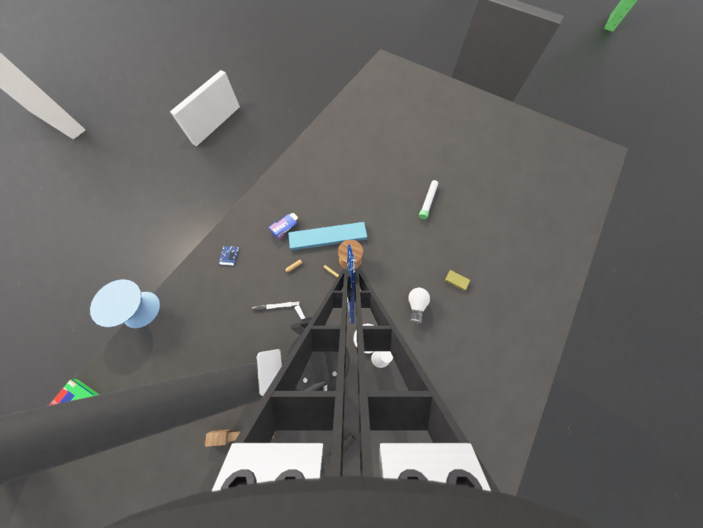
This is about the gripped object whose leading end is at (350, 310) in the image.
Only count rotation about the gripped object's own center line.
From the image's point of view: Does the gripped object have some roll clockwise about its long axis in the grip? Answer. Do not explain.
No
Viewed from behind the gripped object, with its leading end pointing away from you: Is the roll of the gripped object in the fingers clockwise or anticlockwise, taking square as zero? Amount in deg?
Anticlockwise, 5.3 degrees
